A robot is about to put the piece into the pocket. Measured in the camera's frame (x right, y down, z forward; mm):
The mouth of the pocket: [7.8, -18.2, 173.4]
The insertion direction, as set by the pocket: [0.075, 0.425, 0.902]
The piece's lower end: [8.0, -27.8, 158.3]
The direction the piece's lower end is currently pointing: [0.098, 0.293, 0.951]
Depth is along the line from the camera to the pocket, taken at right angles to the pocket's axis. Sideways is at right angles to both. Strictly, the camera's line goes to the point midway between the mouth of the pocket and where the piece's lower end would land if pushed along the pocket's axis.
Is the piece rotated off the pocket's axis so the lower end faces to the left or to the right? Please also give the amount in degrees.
right, 2°
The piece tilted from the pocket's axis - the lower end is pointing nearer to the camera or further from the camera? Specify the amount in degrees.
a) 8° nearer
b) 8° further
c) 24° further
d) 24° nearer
b
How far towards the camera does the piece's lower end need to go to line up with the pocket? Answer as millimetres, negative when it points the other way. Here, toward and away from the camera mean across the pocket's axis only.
2
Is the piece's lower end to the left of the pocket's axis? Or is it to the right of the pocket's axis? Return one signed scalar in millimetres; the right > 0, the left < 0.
2
